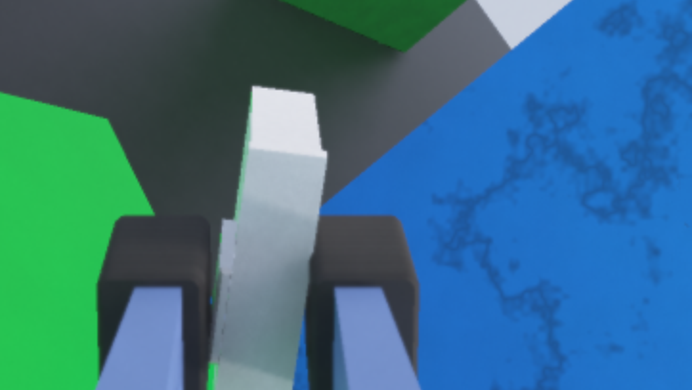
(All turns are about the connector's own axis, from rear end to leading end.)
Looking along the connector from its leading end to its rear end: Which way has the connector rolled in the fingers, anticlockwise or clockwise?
anticlockwise

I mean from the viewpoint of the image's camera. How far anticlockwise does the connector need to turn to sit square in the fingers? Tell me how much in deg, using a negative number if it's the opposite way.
8

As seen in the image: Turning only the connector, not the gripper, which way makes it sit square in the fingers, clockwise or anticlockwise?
anticlockwise

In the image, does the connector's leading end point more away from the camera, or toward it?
away

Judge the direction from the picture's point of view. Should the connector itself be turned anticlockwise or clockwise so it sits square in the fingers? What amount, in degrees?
8° anticlockwise
